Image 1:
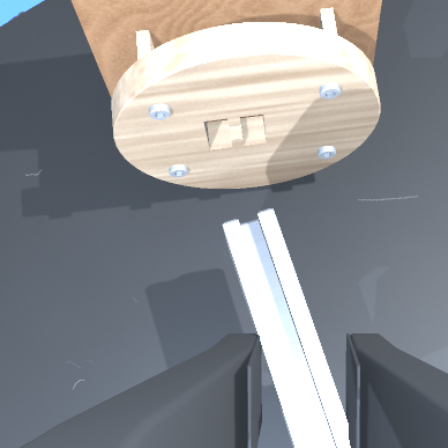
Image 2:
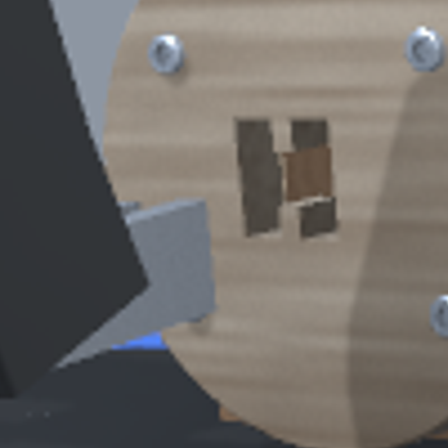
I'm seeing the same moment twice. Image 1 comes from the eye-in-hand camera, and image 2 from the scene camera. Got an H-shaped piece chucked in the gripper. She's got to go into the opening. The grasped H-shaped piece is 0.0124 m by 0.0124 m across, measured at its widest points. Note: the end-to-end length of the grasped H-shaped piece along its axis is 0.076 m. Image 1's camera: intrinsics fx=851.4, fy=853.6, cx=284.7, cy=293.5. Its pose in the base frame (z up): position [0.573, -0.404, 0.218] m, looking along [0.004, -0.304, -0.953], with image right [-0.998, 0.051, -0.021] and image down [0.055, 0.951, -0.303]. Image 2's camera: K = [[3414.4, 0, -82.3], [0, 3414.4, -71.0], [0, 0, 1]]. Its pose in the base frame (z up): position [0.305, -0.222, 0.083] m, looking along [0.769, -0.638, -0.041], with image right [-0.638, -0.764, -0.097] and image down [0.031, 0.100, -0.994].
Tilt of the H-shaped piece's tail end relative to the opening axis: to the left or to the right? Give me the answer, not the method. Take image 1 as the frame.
right
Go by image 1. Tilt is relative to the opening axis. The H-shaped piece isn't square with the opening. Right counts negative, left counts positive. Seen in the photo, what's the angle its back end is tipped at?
-11°
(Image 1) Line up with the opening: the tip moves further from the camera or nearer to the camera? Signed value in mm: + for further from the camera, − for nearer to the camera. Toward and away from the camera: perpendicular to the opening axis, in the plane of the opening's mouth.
-5
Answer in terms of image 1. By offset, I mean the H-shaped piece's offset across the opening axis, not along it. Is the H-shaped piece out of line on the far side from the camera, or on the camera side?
On the far side from the camera, 5 mm.
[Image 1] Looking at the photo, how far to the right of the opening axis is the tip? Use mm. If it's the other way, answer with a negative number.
0
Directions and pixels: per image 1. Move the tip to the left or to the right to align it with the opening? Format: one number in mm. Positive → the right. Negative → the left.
0
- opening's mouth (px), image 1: (236,132)
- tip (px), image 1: (248,224)
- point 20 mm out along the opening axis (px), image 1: (245,208)
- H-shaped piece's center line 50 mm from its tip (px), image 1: (315,423)
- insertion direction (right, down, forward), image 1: [-0.13, -0.94, 0.30]
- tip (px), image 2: (166,254)
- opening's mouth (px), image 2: (285,179)
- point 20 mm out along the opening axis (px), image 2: (171,205)
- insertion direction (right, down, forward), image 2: [0.71, -0.10, 0.69]
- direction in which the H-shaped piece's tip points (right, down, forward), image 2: [0.57, -0.09, 0.82]
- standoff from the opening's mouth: 22 mm
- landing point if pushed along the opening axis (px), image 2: (291,223)
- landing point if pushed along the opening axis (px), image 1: (238,142)
